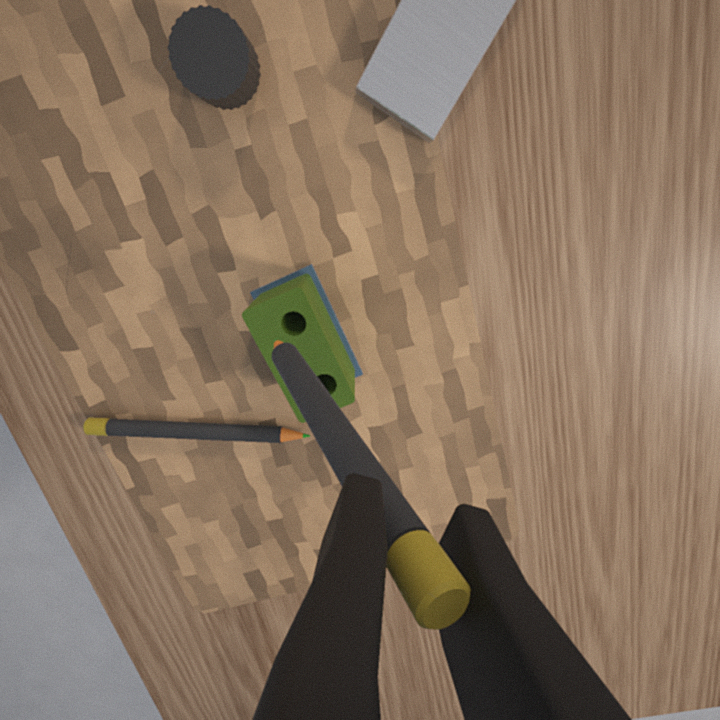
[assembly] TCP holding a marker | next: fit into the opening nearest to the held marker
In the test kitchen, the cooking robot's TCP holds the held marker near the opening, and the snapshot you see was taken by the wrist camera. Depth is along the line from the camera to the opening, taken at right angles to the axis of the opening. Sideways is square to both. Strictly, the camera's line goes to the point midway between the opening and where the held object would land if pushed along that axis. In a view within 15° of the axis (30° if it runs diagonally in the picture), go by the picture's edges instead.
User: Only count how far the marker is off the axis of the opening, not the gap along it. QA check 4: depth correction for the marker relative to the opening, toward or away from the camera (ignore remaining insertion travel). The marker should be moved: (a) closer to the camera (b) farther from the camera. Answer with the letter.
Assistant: a
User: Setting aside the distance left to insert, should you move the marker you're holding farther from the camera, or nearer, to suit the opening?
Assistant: Nearer
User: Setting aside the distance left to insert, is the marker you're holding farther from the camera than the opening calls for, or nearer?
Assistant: Farther
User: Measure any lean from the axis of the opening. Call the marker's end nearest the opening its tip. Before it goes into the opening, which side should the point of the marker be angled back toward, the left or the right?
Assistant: It should be angled back toward the right.
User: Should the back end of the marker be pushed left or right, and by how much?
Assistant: Left, 20°
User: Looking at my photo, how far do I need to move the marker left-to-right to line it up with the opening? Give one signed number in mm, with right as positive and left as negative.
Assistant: +4.0 mm
